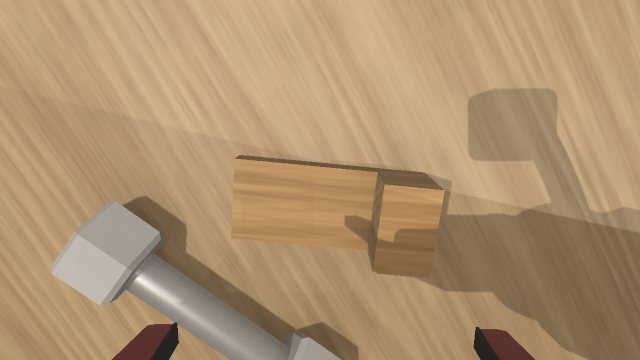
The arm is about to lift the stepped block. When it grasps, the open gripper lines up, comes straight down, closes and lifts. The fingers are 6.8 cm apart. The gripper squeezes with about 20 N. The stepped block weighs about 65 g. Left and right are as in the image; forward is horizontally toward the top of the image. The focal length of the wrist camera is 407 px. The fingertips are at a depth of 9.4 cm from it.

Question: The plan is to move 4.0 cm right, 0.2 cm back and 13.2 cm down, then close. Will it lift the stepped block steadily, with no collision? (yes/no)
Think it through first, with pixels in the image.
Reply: Open fingertips: (337, 194) and (462, 195)
Their height above the table: 2.2 cm
Way in: clear.
The fingers overlap it by 1.9 cm from their tips.
Width at the pads: 2.9 cm
Once gripped, the pads press on it about 5° from head-on.
Weight: about 65 g
Center of mass: (355, 211), 2.9 cm horizontally from the middle of where it's gripped
The pads can hold that.
Answer: yes

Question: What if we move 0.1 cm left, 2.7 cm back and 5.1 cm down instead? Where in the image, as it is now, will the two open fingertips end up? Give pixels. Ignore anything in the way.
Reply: (229, 314) and (415, 317)

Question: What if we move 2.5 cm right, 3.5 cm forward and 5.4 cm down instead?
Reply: (300, 147) and (501, 149)

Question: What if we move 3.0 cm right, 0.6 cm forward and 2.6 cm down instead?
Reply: (313, 259) and (550, 263)

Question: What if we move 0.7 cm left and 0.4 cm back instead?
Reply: (149, 348) and (441, 353)

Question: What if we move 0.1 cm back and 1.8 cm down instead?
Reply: (202, 295) and (450, 298)
